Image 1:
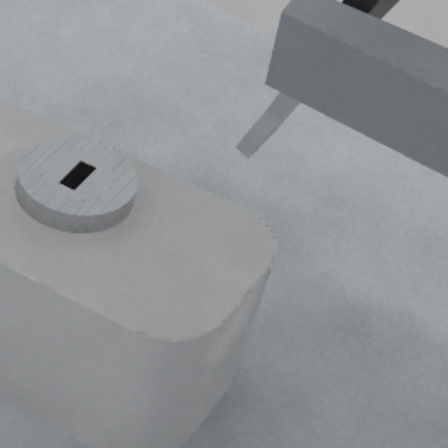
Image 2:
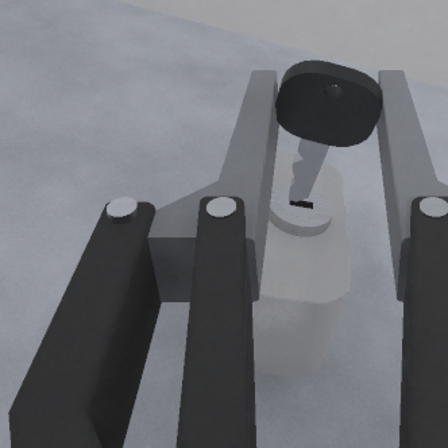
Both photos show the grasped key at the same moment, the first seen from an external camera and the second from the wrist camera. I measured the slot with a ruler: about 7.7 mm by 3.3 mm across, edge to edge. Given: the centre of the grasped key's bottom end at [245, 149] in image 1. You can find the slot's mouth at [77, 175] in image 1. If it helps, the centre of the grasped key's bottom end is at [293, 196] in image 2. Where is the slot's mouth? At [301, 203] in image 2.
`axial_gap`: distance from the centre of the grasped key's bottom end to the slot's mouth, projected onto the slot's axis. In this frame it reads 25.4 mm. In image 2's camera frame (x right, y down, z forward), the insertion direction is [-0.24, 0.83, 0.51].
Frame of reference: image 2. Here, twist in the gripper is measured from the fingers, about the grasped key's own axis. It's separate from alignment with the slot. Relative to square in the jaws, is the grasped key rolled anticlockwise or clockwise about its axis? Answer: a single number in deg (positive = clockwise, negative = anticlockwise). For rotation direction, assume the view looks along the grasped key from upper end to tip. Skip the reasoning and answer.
8.2

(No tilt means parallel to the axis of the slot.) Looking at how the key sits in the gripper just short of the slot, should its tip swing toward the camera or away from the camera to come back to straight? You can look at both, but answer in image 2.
Its tip should swing 18.8° toward the camera.

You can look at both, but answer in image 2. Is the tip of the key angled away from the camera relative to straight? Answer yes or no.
yes

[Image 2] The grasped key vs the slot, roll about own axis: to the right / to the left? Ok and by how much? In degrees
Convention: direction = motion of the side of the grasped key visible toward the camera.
left, 5.0°

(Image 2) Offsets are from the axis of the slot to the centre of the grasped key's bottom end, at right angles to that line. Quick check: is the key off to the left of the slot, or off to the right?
It's off to the left.

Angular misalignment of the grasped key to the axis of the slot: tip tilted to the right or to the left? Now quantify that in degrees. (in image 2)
left, 3.3°

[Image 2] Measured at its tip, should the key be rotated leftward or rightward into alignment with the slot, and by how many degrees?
Rightward, 3.3°

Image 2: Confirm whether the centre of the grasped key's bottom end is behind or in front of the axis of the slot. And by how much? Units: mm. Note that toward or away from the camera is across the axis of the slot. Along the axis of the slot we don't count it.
in front, 30.2 mm

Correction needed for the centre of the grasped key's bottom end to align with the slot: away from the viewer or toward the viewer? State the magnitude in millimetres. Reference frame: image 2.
away, 30.2 mm
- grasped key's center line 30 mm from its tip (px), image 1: [361, 13]
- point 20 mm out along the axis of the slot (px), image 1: [96, 82]
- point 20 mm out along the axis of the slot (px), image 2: [315, 152]
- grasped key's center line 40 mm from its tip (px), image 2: [331, 95]
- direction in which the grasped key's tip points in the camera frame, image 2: [-0.24, 0.61, 0.76]
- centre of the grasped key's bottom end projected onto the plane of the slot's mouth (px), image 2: [273, 267]
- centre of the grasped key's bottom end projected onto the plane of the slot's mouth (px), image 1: [208, 270]

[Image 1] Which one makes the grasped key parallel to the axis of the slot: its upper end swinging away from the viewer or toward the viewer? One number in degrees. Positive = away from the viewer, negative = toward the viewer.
6.4

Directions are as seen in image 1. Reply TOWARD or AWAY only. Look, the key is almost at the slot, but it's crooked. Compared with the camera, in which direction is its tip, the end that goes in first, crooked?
AWAY
